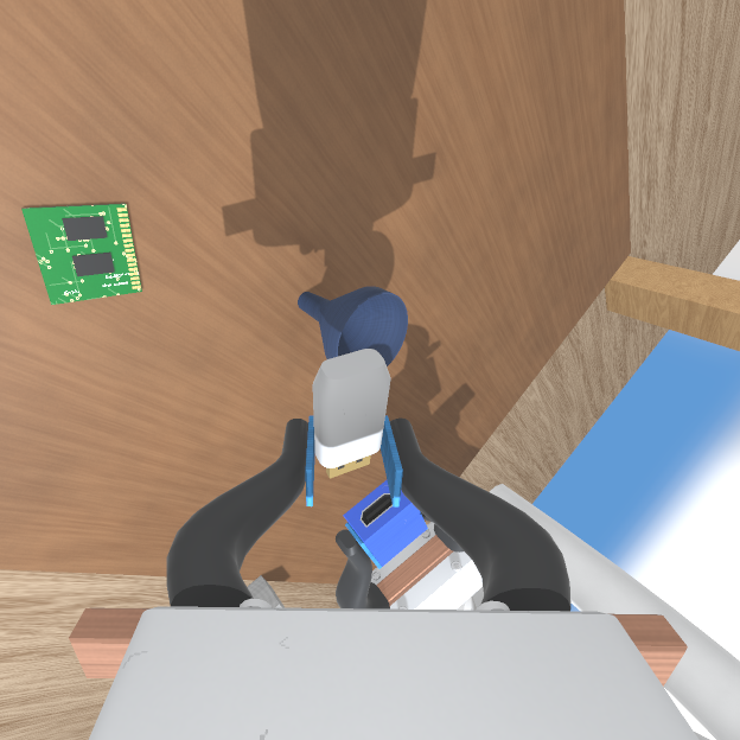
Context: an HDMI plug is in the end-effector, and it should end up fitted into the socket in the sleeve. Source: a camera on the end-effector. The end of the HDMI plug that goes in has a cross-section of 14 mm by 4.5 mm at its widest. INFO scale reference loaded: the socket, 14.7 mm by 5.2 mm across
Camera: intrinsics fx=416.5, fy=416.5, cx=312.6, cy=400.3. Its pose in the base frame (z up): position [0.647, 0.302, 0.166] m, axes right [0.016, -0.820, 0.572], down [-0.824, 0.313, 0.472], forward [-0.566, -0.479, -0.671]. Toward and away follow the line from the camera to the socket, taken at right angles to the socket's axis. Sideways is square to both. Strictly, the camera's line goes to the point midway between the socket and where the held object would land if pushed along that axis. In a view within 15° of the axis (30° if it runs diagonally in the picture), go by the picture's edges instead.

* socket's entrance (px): (377, 508)
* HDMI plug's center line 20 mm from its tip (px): (349, 425)
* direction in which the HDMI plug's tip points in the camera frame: [0.02, 0.70, 0.72]
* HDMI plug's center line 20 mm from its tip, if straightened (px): (324, 431)
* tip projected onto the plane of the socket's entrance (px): (373, 508)
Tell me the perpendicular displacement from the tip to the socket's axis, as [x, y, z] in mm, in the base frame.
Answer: [0.7, -1.2, 1.2]
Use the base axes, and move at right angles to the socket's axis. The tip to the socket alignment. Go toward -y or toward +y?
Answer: -y
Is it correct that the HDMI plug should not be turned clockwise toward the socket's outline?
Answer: Yes
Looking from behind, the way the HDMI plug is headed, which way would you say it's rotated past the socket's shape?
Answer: Clockwise.
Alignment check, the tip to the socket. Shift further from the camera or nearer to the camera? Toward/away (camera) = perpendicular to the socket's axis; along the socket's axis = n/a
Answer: nearer
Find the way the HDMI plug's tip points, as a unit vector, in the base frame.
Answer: [-0.98, -0.14, -0.14]
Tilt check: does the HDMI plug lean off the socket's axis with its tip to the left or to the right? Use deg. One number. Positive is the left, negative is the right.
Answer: 20
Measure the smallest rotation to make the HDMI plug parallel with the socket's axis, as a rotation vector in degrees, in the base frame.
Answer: [-4, 9, 18]
